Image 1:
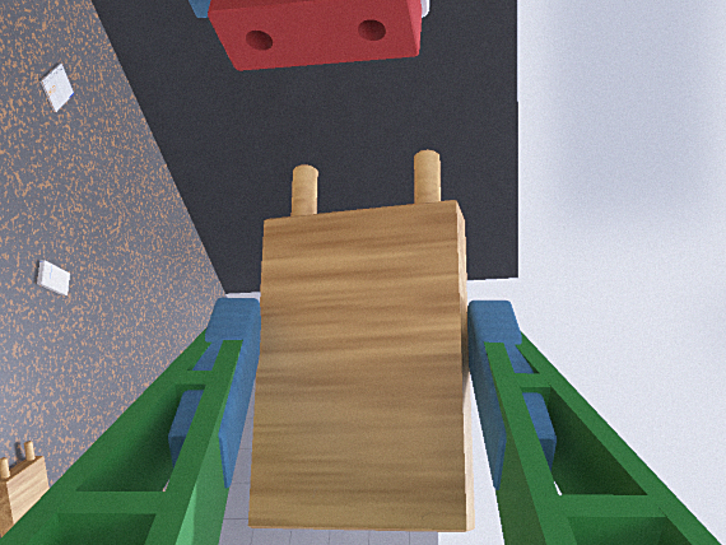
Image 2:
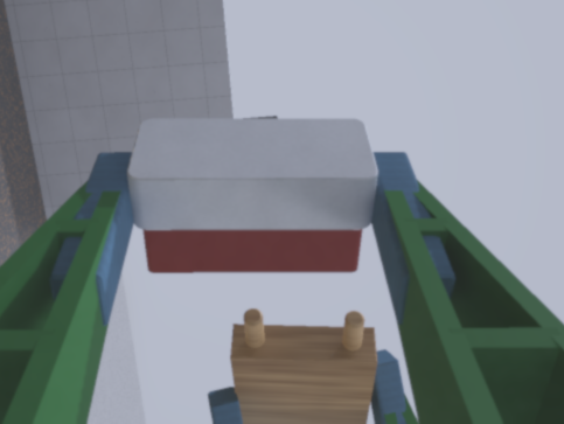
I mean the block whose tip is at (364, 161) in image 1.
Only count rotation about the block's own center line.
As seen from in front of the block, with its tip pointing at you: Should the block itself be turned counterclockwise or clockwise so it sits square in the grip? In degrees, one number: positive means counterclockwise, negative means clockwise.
+16.2
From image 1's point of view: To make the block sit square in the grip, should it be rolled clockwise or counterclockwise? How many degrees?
16.2° clockwise
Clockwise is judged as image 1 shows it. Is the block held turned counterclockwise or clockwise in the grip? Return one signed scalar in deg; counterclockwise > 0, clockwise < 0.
+16.2
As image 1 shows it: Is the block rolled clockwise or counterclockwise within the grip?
Counterclockwise
